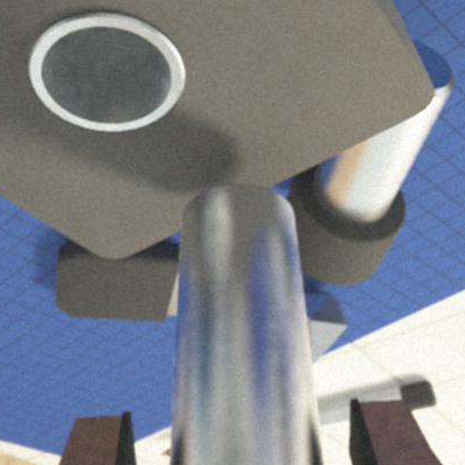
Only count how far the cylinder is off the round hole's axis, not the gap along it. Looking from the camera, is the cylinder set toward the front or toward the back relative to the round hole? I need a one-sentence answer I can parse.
It is set toward the back.
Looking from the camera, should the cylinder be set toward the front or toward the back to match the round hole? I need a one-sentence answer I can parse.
It should be set toward the front.
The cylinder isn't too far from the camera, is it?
Yes, it is.
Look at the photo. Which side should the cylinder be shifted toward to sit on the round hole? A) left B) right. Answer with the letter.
A
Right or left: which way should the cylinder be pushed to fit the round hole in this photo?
It should be pushed to the left.
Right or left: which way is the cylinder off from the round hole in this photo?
It's off to the right.
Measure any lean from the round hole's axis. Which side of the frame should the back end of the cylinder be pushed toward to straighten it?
Right
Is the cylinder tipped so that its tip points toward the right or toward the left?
Its tip points toward the right.
